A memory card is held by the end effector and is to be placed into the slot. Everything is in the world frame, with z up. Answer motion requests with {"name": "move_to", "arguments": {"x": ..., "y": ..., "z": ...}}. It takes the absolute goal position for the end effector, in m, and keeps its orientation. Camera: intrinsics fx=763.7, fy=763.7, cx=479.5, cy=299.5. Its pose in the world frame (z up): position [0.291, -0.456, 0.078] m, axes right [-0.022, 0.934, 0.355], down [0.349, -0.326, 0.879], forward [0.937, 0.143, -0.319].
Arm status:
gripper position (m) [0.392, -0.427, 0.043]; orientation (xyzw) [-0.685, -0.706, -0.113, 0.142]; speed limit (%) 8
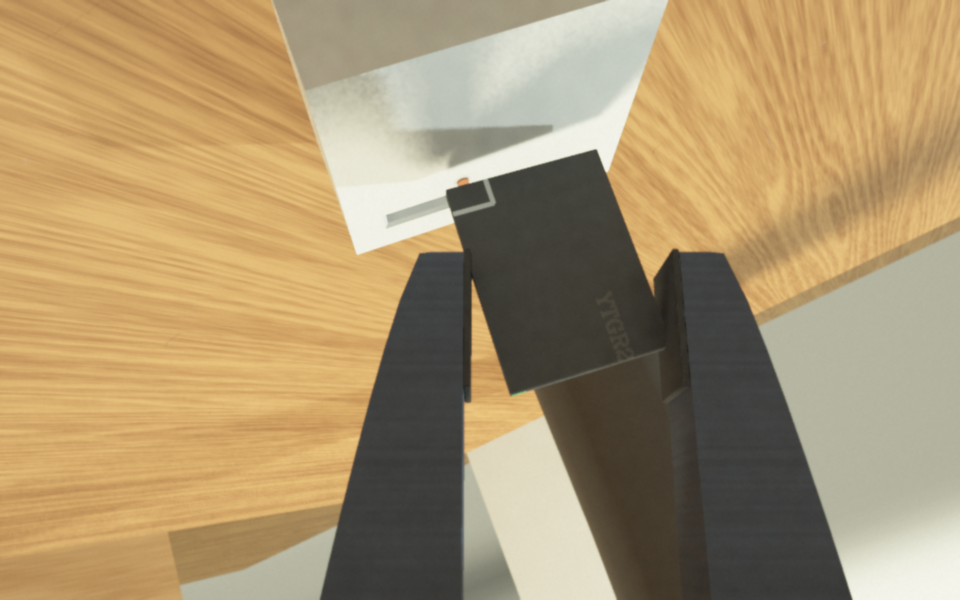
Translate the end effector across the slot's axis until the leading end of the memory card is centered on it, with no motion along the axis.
{"name": "move_to", "arguments": {"x": 0.401, "y": -0.435, "z": 0.043}}
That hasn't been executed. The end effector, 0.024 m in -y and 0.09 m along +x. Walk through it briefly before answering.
Now at [0.392, -0.427, 0.043]
Move by [0.090, -0.024, 0.000]
x: 0.392 + 0.090 = 0.482
y: -0.427 - 0.024 = -0.451
z: 0.043 + 0.000 = 0.043
So: {"name": "move_to", "arguments": {"x": 0.482, "y": -0.451, "z": 0.043}}
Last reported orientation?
[-0.685, -0.706, -0.113, 0.142]
